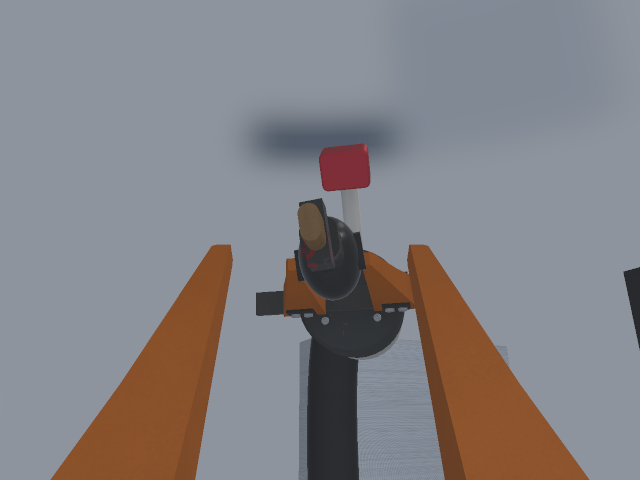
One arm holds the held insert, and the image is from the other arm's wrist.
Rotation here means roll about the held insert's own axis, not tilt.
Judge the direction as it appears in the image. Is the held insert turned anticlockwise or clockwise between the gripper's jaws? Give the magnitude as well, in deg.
anticlockwise, 6°

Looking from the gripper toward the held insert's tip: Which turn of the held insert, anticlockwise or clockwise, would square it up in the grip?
anticlockwise

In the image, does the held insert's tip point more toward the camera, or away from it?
toward
